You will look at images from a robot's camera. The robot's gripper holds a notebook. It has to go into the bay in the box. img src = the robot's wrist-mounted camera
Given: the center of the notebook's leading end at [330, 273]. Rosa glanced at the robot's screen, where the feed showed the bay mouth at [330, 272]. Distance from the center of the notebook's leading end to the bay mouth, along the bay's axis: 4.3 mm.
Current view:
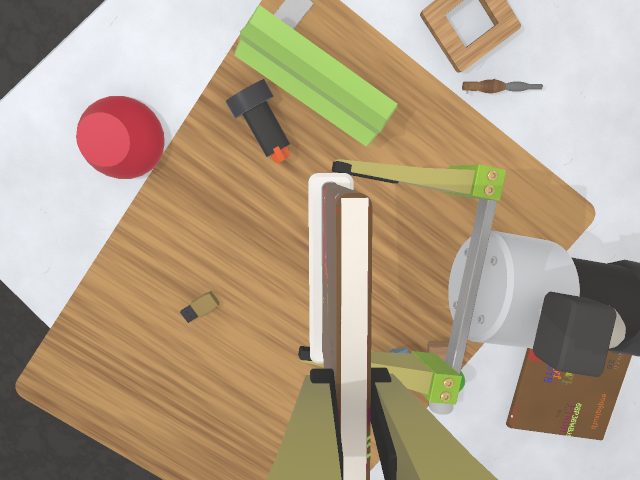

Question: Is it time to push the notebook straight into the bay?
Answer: Yes. It's lined up and straight, so guide it straight in.
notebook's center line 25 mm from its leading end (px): [332, 285]
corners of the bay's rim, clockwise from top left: [321, 183], [338, 183], [338, 356], [322, 356]
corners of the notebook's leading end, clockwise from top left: [324, 185], [336, 185], [336, 358], [324, 358]
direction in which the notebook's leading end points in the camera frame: [-0.03, -0.13, 0.99]
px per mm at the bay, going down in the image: 2.0
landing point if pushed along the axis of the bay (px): [329, 272]
